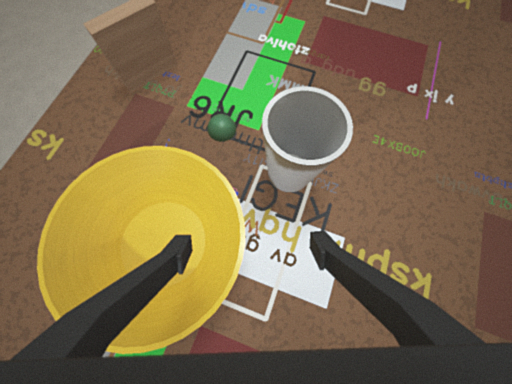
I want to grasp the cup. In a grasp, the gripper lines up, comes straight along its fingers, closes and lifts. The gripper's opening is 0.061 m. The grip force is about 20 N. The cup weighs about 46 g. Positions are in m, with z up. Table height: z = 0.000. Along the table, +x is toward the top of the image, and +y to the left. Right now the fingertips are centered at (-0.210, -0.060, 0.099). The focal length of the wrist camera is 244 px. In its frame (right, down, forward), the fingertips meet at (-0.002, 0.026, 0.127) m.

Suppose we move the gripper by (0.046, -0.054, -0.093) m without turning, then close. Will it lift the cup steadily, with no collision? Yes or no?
No

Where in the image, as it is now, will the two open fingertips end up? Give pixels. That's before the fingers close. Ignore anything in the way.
(277, 204) and (341, 203)

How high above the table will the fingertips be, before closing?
0.006 m

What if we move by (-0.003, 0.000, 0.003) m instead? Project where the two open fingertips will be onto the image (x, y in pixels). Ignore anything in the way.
(190, 248) and (311, 245)

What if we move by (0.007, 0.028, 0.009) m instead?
(132, 226) and (257, 223)

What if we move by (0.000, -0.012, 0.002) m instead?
(213, 242) and (332, 239)

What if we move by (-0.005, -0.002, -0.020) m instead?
(202, 254) and (305, 252)

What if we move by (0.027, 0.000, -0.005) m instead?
(198, 196) and (304, 193)

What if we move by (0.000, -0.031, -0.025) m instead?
(251, 247) and (349, 244)

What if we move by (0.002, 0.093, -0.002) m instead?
(15, 239) and (132, 236)

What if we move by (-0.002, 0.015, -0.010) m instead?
(168, 248) and (278, 245)
